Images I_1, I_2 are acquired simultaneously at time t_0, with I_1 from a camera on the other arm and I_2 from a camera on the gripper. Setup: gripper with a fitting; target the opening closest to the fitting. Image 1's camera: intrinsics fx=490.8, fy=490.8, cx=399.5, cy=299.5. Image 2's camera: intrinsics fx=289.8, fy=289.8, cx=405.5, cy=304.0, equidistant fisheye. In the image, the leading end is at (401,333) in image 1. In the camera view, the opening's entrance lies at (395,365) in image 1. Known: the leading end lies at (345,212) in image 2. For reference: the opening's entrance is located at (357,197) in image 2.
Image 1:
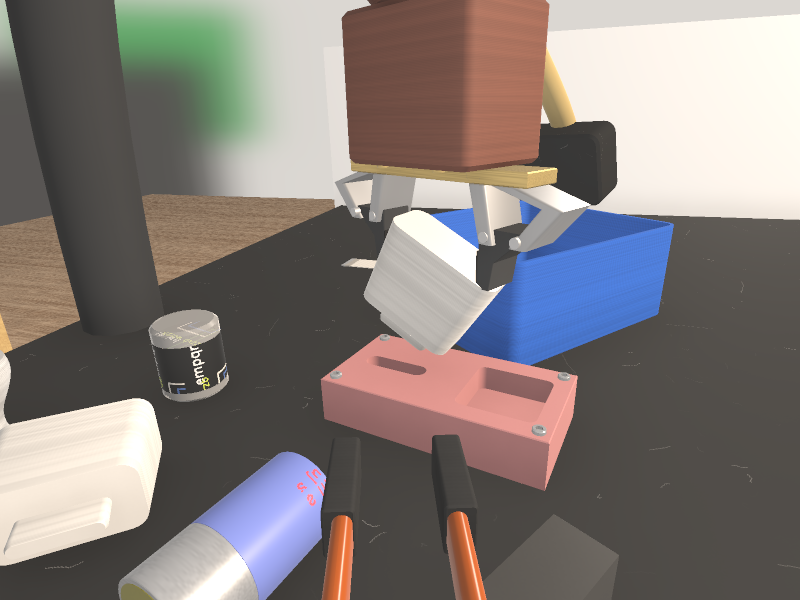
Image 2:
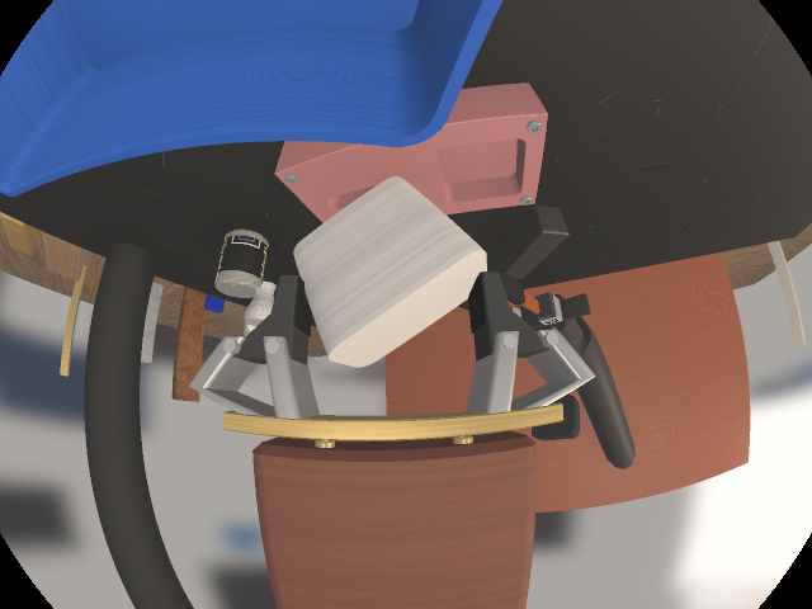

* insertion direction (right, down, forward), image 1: [0.03, 0.93, 0.36]
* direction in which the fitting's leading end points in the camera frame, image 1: [-0.42, 0.74, 0.52]
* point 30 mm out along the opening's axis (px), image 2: (354,252)
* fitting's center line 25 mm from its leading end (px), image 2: (371,251)
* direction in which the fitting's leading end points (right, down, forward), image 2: [-0.51, -0.77, 0.40]
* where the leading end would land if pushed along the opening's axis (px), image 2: (348,186)
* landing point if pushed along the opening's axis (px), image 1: (402,357)

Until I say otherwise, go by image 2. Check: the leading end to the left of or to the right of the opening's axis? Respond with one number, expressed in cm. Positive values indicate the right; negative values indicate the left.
-0.48

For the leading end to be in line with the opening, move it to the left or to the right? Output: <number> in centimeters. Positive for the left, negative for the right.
-0.48

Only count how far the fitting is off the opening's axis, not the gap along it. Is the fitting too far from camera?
No

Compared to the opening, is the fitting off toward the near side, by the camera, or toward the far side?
Toward the near side, 7.4 mm.

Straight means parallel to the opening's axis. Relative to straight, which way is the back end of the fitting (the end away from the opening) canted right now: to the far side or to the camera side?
Camera side

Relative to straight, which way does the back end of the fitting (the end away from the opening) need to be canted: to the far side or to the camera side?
Far side

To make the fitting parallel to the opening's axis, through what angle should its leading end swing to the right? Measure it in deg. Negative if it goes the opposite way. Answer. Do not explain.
26

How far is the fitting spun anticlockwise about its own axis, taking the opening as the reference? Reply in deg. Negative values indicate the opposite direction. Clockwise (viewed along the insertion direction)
0

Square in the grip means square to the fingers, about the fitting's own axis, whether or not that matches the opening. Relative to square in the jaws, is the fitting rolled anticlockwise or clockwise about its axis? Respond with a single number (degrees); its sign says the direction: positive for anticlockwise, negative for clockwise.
20
